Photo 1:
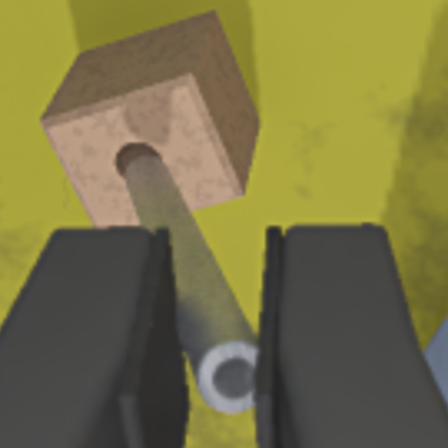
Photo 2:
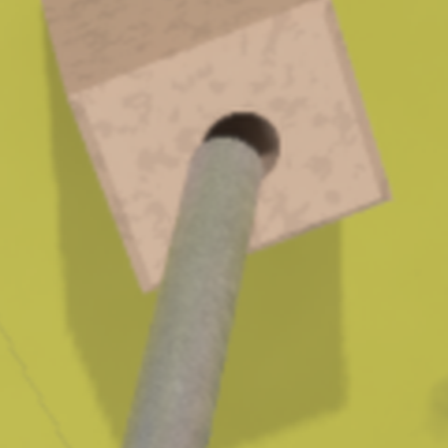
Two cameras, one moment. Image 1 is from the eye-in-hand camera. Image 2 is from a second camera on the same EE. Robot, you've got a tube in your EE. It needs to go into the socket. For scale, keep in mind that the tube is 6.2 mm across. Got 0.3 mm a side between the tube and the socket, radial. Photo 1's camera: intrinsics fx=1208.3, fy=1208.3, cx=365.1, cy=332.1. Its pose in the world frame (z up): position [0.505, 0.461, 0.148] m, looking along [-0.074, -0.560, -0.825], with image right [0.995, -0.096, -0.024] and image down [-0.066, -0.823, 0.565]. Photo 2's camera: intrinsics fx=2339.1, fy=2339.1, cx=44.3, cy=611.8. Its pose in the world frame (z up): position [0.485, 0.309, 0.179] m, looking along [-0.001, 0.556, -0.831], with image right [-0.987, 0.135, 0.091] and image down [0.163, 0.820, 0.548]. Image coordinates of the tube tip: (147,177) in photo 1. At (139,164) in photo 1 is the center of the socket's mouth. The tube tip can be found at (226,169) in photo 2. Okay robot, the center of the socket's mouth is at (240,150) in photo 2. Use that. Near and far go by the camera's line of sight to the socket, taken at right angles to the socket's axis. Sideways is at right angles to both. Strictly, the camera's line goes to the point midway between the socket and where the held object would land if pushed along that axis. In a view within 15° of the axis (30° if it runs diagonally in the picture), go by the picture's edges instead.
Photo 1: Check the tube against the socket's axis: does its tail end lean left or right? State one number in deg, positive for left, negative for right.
-9
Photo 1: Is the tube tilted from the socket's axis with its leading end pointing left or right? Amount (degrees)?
9 degrees left
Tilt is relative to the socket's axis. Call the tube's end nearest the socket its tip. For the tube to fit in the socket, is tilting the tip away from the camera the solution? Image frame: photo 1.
No
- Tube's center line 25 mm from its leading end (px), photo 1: (167,223)
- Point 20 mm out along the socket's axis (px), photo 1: (110,236)
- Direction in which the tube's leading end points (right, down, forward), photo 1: [-0.26, -0.33, 0.91]
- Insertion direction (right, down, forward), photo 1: [0.02, -0.56, 0.82]
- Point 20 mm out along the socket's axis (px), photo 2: (282,250)
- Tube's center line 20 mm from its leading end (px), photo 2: (190,327)
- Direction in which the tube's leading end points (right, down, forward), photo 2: [0.19, -0.73, 0.66]
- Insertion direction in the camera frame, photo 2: [-0.09, -0.55, 0.83]
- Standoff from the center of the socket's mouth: 3.9 mm
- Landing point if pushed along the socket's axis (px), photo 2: (218,150)
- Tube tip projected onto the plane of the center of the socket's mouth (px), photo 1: (152,164)
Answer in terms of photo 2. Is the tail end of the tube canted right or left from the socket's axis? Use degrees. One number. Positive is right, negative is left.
-20
